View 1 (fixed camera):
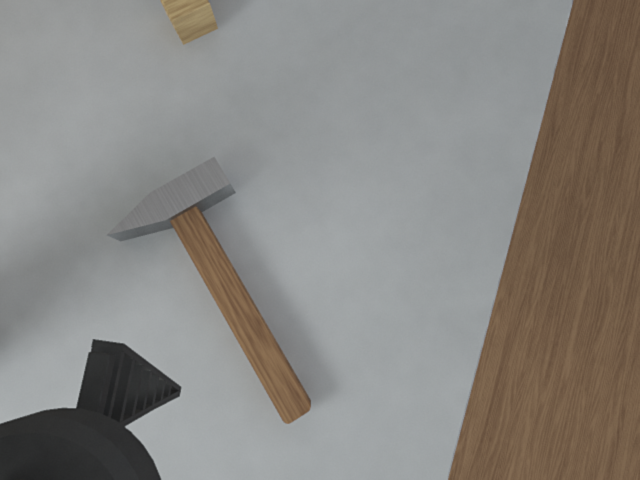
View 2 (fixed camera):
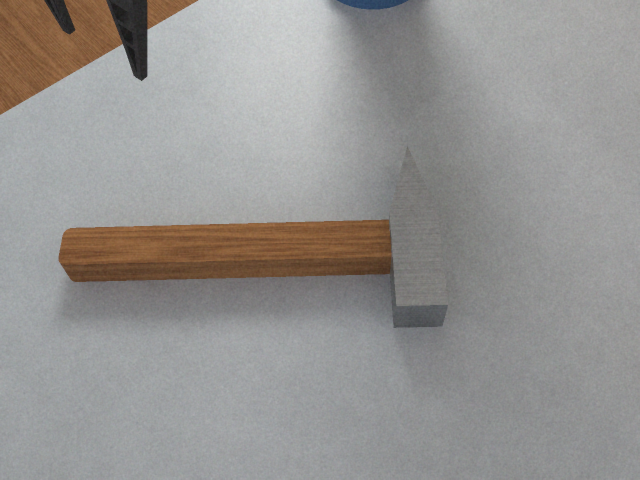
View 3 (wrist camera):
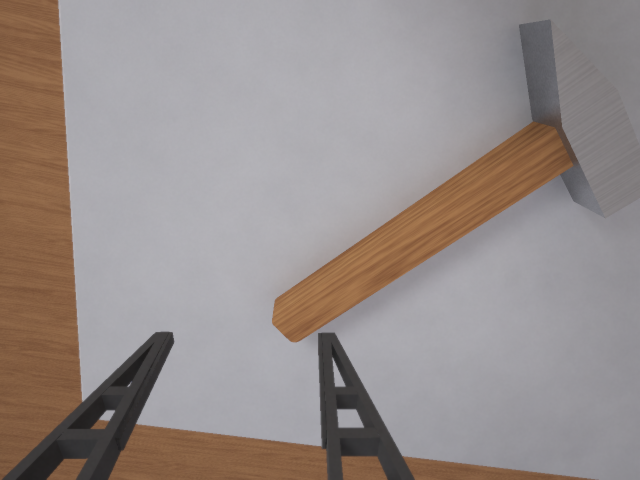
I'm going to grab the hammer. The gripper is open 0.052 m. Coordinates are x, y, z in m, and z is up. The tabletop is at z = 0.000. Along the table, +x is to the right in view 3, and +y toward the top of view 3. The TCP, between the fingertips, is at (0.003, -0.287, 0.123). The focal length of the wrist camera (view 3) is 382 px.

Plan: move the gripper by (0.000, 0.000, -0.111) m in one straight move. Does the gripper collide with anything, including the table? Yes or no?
No

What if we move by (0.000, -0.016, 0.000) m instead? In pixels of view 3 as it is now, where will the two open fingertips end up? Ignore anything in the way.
(180, 370) and (318, 370)

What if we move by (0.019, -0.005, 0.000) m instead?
(228, 346) and (369, 347)

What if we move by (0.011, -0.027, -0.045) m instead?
(233, 321) and (337, 321)

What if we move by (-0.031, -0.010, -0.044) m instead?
(140, 293) and (251, 294)

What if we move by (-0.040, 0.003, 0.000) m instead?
(60, 332) and (208, 332)

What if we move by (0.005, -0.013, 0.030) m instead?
(166, 434) and (335, 433)

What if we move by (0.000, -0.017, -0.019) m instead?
(194, 338) and (316, 339)

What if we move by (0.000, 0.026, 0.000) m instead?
(161, 274) and (317, 275)
